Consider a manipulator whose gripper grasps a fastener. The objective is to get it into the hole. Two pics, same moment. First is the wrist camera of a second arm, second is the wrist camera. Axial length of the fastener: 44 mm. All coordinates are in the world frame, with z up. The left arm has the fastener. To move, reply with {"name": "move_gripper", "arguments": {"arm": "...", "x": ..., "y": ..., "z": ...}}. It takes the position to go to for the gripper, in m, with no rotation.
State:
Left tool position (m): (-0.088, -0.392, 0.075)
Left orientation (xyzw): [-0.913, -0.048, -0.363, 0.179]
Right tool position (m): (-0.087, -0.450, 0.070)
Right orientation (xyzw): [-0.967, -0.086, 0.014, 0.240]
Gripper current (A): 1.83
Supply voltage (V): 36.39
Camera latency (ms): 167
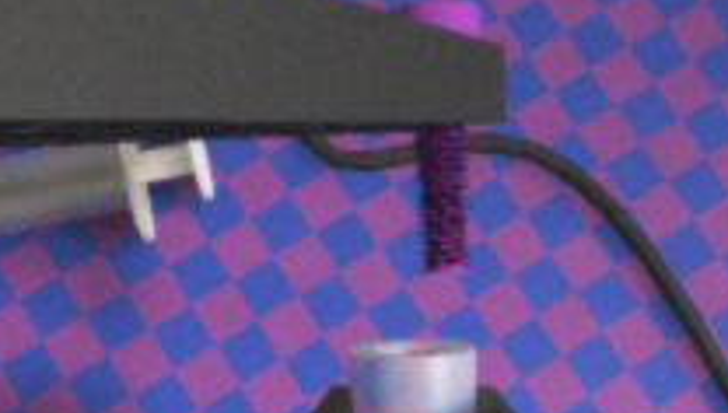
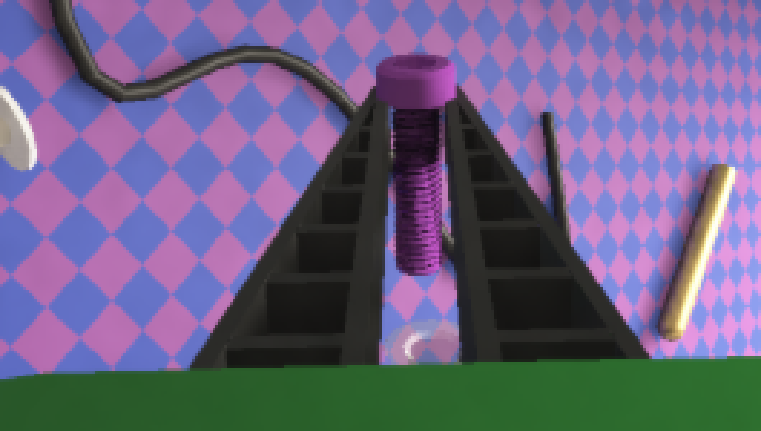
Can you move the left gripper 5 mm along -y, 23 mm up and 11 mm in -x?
{"name": "move_gripper", "arguments": {"arm": "left", "x": -0.099, "y": -0.397, "z": 0.098}}
